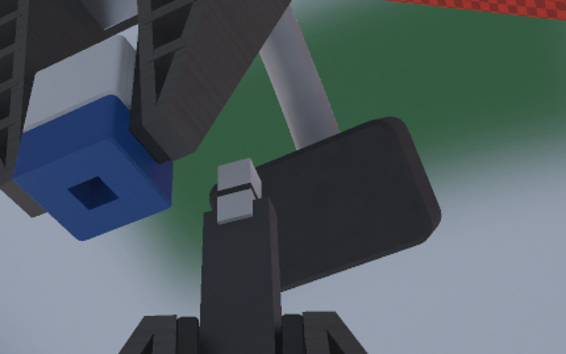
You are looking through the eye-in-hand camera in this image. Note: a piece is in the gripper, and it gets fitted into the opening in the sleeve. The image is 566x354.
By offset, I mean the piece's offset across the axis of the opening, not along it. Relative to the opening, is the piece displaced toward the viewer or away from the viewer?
Toward the viewer

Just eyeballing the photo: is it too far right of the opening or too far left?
It's too far right.

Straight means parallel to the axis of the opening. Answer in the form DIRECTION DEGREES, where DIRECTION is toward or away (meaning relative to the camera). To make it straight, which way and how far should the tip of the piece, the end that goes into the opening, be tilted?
toward 3

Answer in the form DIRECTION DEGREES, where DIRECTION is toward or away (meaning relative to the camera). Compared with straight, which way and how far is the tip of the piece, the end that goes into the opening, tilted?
away 3

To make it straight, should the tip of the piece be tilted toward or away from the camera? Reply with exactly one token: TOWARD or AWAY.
TOWARD

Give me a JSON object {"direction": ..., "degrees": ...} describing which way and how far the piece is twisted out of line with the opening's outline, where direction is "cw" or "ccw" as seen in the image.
{"direction": "cw", "degrees": 9}
